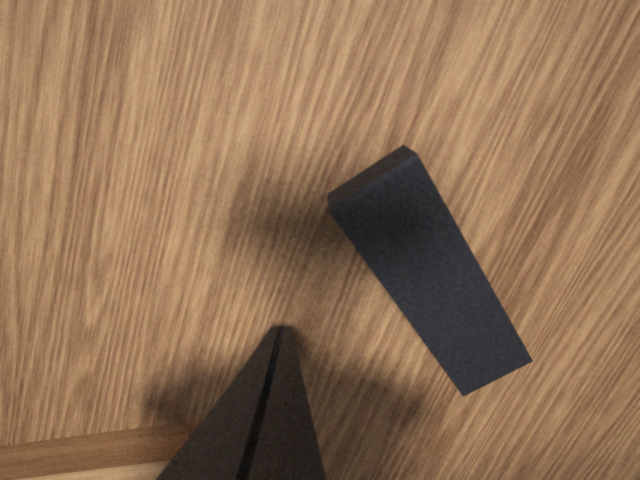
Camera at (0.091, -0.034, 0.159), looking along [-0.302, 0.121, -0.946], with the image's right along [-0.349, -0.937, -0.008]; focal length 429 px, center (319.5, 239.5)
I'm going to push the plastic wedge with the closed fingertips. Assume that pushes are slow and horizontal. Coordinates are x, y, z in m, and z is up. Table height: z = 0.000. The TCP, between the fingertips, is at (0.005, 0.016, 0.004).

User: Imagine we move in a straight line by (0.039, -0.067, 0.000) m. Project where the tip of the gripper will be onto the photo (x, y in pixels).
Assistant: (410, 202)

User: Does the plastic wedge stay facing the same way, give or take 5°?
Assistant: No

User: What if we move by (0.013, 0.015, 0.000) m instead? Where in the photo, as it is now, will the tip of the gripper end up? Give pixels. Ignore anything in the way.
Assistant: (235, 326)

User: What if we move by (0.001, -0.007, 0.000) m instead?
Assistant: (295, 336)

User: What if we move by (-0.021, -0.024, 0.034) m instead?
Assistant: (358, 425)
